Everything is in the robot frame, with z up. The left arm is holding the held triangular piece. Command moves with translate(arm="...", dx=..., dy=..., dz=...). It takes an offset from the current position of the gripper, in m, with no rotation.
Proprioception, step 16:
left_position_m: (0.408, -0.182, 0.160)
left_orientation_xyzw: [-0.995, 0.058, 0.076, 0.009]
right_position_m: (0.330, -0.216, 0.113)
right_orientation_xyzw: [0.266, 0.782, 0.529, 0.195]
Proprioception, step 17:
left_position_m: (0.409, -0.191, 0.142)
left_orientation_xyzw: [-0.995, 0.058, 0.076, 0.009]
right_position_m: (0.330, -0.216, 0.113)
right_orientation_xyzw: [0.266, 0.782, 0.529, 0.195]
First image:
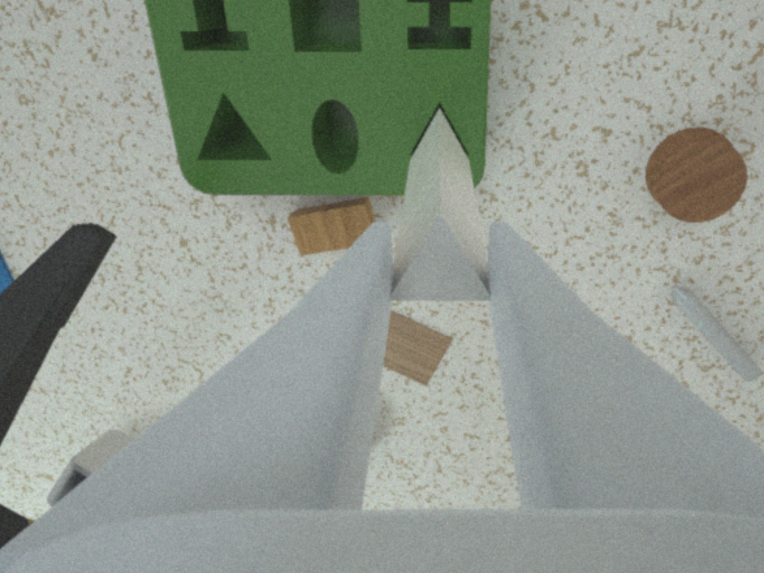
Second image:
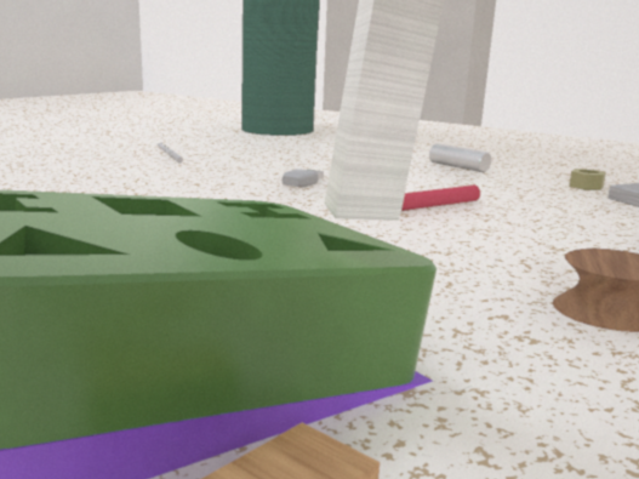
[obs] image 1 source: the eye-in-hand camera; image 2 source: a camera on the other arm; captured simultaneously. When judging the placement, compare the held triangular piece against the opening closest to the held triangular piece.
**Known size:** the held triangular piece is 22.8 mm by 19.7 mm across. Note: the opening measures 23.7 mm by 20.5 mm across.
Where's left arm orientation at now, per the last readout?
[-0.995, 0.058, 0.076, 0.009]
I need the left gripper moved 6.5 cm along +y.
translate(arm="left", dx=0.000, dy=0.065, dz=0.000)
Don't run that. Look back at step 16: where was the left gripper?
(0.408, -0.182, 0.160)
